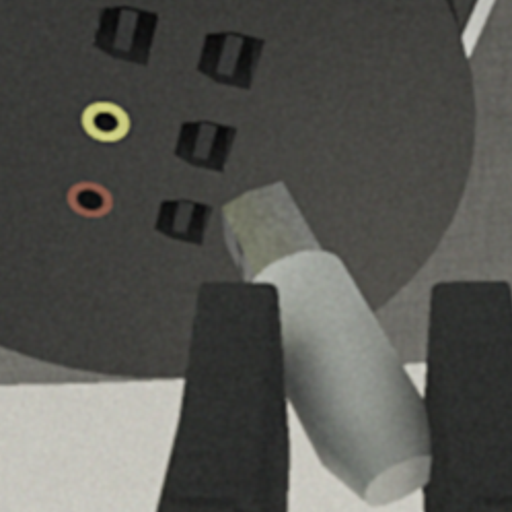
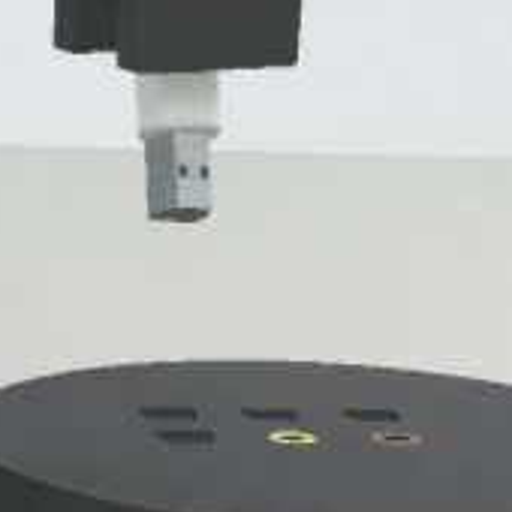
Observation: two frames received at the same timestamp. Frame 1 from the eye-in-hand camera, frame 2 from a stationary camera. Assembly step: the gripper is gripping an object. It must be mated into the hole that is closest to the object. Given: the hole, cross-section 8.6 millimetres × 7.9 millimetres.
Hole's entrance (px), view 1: (229, 58)
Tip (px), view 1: (252, 213)
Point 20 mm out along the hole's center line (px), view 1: (219, 150)
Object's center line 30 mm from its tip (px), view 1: (366, 422)
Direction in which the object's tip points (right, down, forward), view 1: [-0.43, -0.60, 0.68]
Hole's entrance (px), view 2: (169, 414)
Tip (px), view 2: (183, 216)
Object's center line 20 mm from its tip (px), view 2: (177, 83)
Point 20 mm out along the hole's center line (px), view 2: (178, 280)
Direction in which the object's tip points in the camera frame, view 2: [0.03, 1.00, -0.07]
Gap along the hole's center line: 28.7 mm
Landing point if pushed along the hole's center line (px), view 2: (171, 407)
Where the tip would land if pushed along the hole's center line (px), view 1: (260, 73)
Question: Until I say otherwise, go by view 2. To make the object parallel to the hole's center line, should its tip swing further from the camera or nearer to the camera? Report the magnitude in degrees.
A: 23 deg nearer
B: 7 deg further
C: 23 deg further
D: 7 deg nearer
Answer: C
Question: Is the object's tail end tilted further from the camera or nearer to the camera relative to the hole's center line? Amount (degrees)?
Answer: Further, 23 deg
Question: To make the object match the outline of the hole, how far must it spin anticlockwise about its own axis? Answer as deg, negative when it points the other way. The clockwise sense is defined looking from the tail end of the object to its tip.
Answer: -18
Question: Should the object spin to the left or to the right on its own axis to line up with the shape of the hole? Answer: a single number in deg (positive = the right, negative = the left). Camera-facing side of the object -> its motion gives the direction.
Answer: -18
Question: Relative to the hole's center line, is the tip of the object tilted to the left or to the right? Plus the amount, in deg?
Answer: Right, 6 deg
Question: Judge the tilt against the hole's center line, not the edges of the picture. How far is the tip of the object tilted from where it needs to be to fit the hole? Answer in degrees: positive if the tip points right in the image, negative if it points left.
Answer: +6°
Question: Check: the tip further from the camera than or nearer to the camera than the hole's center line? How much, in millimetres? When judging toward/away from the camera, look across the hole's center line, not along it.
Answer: Further, 4.8 mm
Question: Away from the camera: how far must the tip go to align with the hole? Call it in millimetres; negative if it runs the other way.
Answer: -4.8
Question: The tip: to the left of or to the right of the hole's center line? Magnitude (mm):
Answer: Right, 0.2 mm
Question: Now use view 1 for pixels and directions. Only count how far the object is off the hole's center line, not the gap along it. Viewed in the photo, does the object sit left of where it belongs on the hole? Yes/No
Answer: No
